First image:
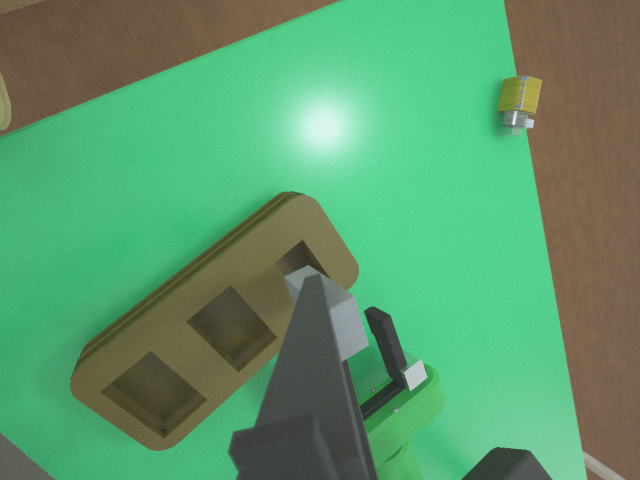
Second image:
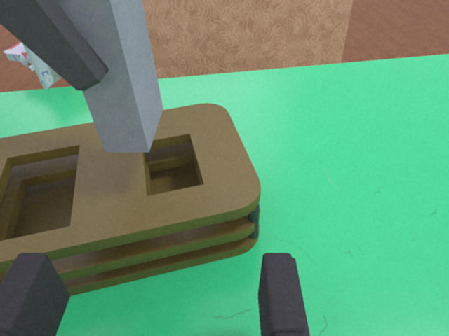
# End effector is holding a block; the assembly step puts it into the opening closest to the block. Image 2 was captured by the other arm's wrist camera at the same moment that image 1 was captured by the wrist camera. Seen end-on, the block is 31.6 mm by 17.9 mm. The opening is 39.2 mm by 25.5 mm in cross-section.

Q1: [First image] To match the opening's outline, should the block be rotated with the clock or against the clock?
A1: against

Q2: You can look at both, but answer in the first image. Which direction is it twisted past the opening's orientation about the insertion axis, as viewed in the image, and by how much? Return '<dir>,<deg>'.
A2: clockwise,16

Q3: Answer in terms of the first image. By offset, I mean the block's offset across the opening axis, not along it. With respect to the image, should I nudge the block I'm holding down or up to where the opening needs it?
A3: up

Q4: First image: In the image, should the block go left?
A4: No

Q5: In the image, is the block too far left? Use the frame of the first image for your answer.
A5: Yes
